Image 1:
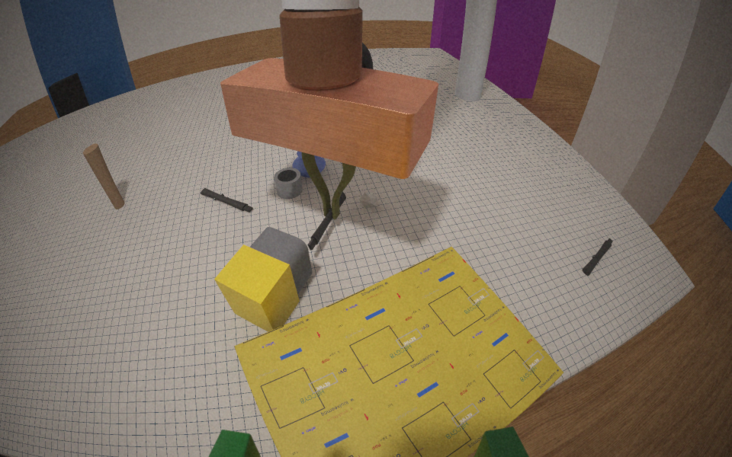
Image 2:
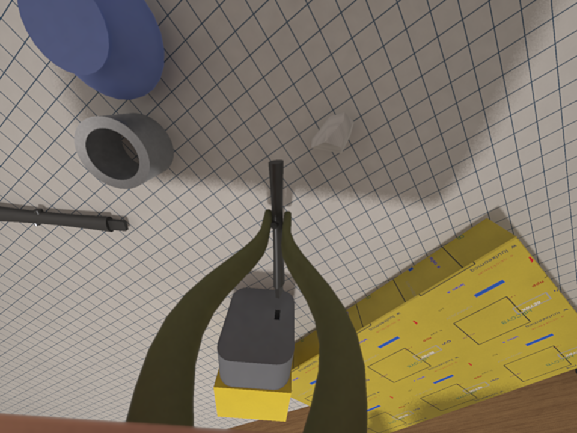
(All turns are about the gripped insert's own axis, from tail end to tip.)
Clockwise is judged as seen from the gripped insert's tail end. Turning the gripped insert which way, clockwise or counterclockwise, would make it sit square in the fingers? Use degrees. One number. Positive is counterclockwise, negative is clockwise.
18.3

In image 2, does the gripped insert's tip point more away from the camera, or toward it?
Away

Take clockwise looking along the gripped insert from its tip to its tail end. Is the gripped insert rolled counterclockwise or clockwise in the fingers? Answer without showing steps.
Counterclockwise
